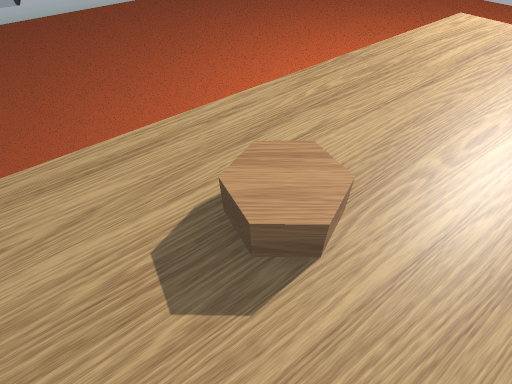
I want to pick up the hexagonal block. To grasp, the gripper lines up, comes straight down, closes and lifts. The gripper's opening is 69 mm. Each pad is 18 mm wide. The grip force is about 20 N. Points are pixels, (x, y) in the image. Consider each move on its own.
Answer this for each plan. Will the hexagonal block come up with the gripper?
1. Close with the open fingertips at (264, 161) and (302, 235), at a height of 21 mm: No
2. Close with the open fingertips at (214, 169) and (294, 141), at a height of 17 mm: No
